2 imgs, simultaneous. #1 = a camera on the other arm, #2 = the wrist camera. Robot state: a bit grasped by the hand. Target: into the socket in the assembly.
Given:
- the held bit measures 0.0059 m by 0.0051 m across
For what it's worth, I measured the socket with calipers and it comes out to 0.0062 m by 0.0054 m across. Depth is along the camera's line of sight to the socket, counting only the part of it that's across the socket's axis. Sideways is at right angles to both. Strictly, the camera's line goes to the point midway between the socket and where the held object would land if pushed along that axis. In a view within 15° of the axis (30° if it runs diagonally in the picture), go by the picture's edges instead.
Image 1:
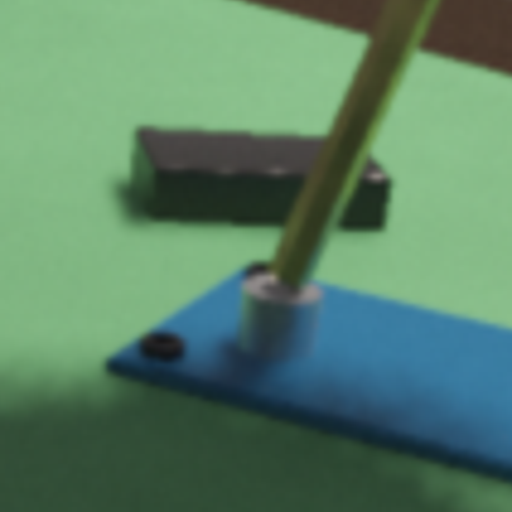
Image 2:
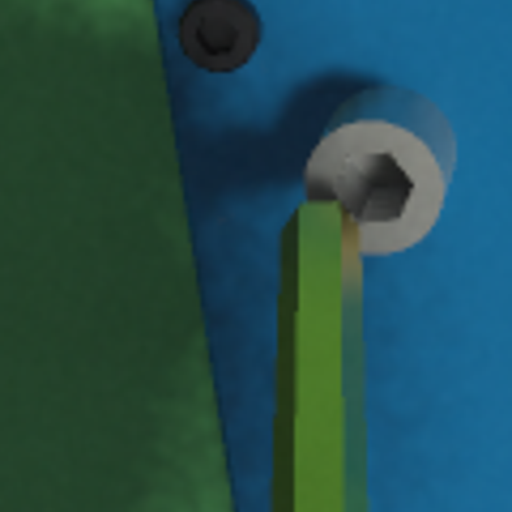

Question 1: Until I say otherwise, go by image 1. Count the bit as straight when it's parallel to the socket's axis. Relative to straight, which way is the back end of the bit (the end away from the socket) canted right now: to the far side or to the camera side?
Far side

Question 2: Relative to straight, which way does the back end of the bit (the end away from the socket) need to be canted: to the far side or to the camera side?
Camera side

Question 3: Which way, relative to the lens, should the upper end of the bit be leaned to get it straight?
Toward the lens

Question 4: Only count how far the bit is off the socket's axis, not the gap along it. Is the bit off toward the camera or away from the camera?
toward the camera

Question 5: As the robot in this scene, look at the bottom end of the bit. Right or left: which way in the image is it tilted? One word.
left

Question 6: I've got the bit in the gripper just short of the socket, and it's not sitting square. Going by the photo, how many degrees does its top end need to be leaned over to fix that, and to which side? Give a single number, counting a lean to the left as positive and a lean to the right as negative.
16°

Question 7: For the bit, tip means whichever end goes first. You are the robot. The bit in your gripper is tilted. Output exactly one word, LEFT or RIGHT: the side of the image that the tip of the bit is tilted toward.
LEFT
